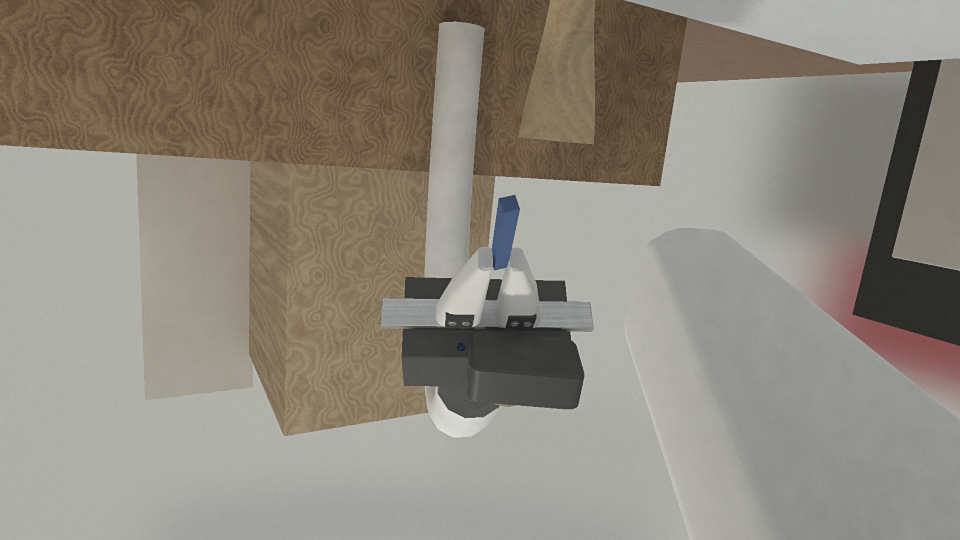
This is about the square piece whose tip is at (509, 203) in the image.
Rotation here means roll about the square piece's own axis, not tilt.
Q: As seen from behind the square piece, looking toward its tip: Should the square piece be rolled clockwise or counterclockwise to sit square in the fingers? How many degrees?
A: counterclockwise, 14°
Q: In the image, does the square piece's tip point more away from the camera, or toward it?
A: toward
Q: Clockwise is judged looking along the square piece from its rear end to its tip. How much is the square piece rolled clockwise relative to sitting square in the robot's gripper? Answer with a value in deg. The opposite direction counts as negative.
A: 14
